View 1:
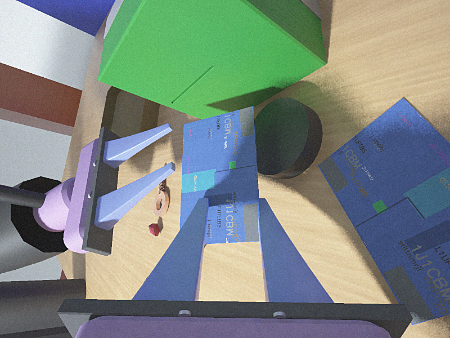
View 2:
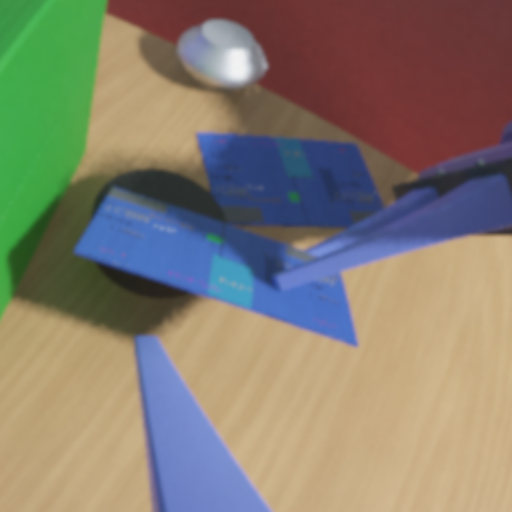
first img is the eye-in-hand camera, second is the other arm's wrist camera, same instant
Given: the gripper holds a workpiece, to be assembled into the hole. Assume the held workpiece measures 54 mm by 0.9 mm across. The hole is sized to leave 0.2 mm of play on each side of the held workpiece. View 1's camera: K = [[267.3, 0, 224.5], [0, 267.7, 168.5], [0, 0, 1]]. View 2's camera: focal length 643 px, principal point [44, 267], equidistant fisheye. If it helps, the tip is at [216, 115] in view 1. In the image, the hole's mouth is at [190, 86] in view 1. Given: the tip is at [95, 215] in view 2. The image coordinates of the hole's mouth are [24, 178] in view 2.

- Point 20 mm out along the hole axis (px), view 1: [189, 111]
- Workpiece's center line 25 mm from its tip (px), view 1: [217, 148]
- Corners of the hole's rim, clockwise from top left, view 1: [171, 102], [211, 66], [213, 67], [173, 103]
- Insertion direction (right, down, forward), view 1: [0.00, -0.95, 0.32]
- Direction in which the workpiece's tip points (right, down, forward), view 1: [-0.02, -0.94, 0.33]
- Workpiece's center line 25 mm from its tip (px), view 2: [170, 240]
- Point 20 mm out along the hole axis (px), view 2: [88, 199]
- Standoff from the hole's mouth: 21.1 mm
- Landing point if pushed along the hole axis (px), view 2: [33, 195]
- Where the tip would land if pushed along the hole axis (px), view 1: [217, 89]
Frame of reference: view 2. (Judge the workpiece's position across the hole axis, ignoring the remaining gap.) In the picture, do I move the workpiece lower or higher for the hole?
Move it higher in the picture.
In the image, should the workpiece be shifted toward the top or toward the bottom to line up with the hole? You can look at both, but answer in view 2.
Toward the top
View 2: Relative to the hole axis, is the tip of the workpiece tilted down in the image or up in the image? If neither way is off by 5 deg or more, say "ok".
ok
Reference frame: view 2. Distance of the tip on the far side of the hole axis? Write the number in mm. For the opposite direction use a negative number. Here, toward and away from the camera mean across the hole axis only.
18.8
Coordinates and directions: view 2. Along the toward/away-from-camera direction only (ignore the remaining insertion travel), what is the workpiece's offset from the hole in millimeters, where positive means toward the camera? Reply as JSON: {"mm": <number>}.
{"mm": -18.8}
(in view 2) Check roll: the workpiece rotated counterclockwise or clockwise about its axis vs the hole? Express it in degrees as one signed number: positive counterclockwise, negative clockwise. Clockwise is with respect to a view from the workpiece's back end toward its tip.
-25.7
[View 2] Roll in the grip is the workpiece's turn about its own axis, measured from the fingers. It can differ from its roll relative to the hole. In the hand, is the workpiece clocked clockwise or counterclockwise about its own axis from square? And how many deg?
23.8 deg counterclockwise
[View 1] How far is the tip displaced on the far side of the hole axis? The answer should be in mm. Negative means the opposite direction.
2.0
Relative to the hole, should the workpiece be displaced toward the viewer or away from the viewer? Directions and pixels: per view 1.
Toward the viewer
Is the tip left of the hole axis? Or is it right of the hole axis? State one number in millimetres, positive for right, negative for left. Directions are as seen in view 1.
19.1
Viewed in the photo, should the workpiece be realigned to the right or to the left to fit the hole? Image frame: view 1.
Left
